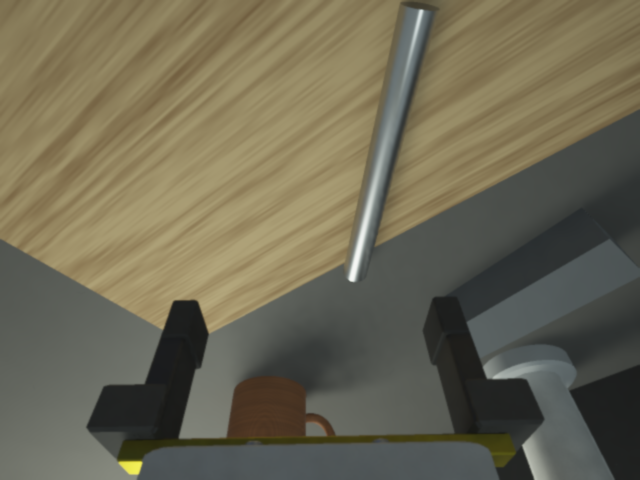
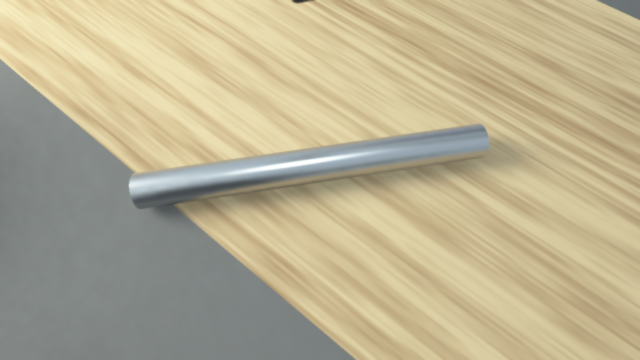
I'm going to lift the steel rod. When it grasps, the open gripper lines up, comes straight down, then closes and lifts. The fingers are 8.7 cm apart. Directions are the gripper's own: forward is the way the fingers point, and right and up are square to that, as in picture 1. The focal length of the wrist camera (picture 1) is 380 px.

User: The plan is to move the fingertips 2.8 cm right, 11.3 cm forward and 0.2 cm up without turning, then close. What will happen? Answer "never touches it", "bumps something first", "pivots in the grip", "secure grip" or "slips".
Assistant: secure grip

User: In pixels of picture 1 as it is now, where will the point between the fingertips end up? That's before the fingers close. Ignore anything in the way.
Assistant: (360, 162)

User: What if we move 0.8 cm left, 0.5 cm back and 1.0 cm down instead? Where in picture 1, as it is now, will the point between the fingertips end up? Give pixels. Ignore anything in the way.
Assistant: (297, 340)

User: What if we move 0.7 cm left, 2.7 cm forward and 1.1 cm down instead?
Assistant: (299, 282)

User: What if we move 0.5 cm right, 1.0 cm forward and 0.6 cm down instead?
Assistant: (328, 304)

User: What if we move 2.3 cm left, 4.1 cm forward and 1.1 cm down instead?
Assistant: (268, 262)
